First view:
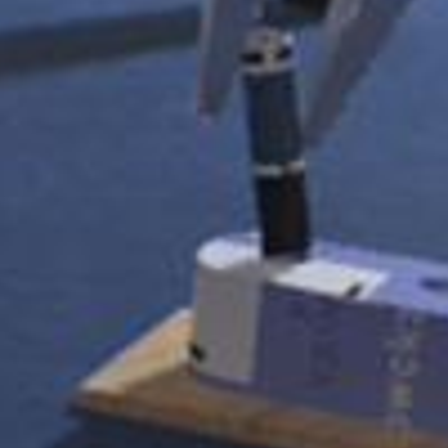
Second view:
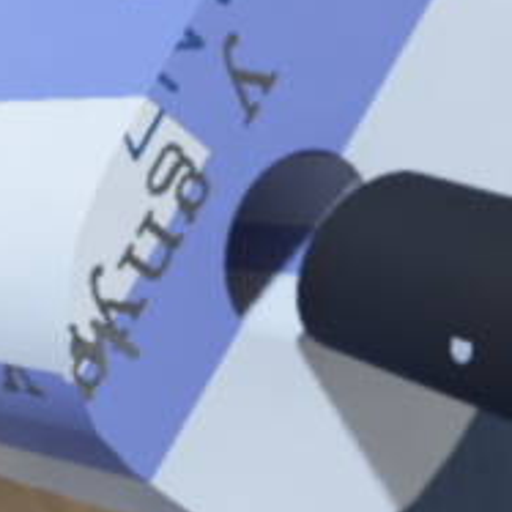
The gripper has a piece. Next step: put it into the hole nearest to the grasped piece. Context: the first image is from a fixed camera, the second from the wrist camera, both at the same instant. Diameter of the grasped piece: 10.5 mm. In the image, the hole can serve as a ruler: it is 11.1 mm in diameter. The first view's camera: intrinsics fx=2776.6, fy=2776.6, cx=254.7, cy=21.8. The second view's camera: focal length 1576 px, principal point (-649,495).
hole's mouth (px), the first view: (285,255)
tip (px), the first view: (286,249)
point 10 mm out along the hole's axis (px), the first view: (290,208)
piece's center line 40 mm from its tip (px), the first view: (265,56)
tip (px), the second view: (368,260)
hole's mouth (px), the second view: (300,247)
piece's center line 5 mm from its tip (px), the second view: (445,286)
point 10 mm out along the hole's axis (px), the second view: (468,259)
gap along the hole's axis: 2.2 mm
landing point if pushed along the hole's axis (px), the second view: (334,257)
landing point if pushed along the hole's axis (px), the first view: (285,259)
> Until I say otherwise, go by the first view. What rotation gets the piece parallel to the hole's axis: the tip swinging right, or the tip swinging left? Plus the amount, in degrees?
left, 12°
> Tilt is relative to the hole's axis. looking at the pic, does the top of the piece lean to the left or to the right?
left
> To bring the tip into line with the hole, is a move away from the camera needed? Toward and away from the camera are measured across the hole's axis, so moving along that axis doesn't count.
yes
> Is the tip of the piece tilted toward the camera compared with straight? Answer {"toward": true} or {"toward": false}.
{"toward": false}
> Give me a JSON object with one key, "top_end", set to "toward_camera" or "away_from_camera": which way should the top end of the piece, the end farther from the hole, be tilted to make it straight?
{"top_end": "away_from_camera"}
